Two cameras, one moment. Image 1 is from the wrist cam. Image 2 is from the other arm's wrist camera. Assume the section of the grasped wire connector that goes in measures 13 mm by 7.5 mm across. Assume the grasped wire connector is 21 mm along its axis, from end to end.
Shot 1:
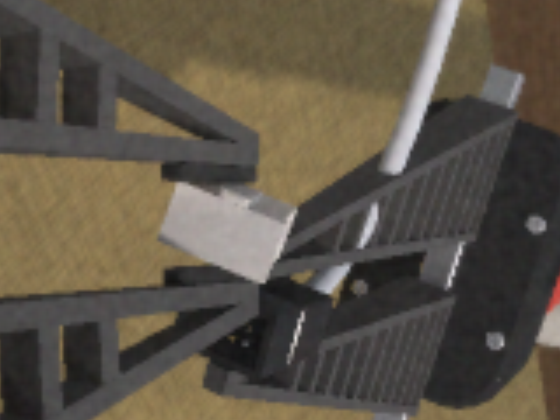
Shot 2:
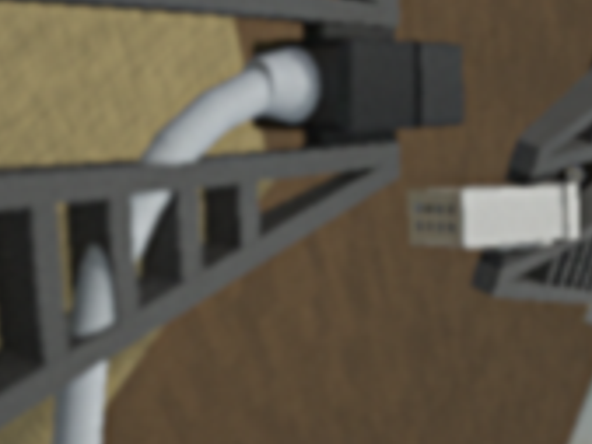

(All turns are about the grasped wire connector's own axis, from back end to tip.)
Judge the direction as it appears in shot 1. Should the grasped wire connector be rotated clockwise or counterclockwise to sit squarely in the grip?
counterclockwise
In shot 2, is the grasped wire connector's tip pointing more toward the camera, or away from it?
toward
